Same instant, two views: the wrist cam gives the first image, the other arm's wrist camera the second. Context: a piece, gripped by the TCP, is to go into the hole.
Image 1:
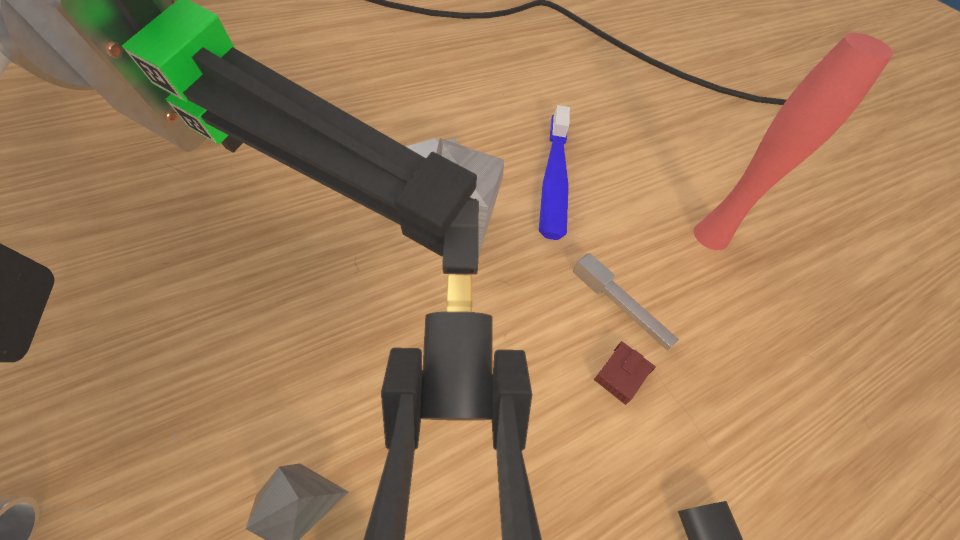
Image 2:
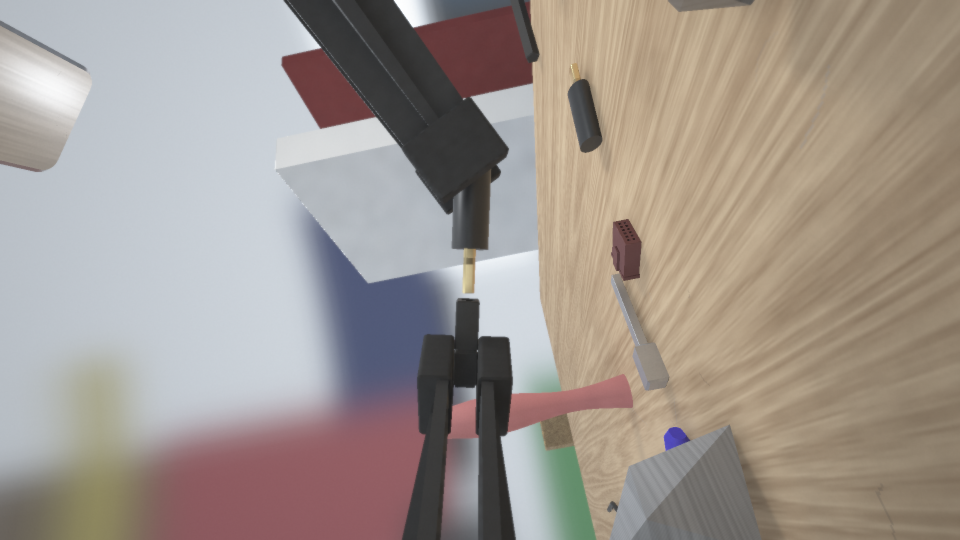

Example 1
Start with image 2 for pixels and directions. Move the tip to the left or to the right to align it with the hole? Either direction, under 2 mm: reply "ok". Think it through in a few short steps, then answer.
Tip at (468, 292), hole at (468, 299)
Gap along the axis ≈ 2.2 mm
Pushed straight in, it lands at (468, 299)
Its miss has a component of 0.0 px to the left
Scale that way ≈ 3.24 px/mm
Offset = 0.0 / 3.24 = 0.0 mm
Answer: ok

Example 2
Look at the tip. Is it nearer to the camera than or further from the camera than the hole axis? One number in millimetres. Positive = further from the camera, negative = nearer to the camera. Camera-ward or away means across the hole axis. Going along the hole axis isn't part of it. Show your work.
Image 2: tip at (468, 292), hole at (468, 299)
Image 1: tip at (460, 277), hole at (460, 270)
Let g be the gap along the axis, d the offset away from image 2's camera, and s the offset to the right in image 2
s ≈ 0.0 mm
In image 2 it looks 2.1 mm out along the axis: 1.0 g + 0.08 d = 2.1
In image 1 it looks 0.0 mm across the axis (right is positive): 1.0 d = 0.0
Solving: g = 2.1 mm, d = 0.0 mm
Answer: 0.0

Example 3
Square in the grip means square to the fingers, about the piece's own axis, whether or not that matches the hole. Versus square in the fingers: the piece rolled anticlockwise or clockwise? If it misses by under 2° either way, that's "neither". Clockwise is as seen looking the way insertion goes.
neither
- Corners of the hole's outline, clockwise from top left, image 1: (447, 268), (473, 269), (473, 273), (447, 272)
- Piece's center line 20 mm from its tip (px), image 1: (458, 336)
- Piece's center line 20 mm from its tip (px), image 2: (470, 227)
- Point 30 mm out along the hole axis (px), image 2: (471, 202)
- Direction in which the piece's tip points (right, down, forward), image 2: [-0.04, 1.00, 0.02]
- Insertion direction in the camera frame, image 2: [-0.04, 1.00, 0.02]
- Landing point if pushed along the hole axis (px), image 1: (460, 270)
